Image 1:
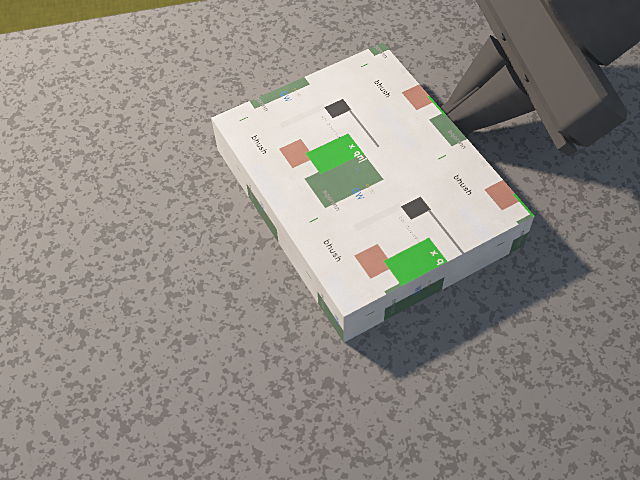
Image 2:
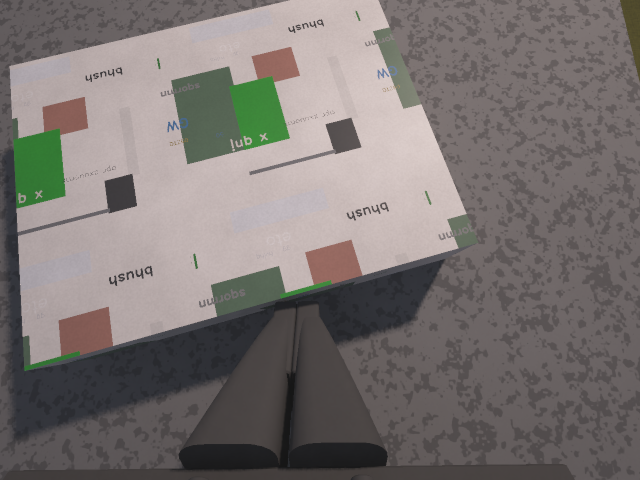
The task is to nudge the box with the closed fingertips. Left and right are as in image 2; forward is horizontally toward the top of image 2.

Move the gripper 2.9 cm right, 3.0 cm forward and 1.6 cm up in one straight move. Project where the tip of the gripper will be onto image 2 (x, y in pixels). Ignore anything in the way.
(379, 233)

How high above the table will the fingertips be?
3.1 cm

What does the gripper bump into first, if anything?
The box
